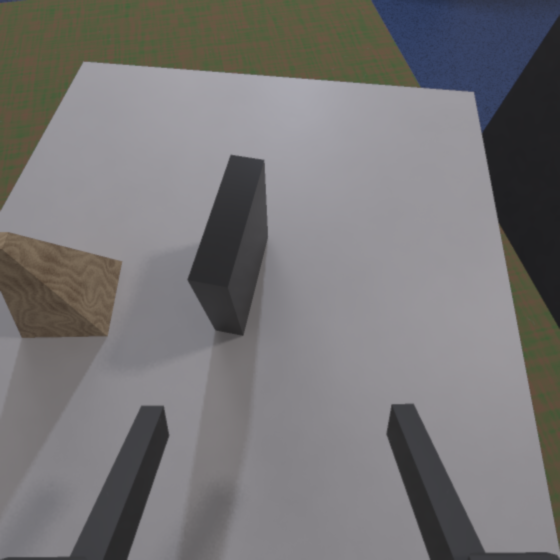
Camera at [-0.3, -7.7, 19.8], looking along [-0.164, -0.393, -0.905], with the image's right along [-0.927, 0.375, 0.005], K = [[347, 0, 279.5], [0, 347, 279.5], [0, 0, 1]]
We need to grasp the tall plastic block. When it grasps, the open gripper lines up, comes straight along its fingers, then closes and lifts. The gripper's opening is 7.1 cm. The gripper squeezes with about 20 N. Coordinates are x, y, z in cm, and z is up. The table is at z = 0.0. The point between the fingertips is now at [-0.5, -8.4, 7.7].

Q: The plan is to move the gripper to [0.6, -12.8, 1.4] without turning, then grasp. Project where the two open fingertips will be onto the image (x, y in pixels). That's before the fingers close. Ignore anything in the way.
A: [161, 352] and [294, 352]

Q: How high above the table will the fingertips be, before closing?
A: 1.4 cm

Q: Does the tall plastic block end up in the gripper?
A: No

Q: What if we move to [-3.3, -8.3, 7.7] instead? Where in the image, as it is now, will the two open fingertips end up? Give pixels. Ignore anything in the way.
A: [251, 388] and [463, 387]
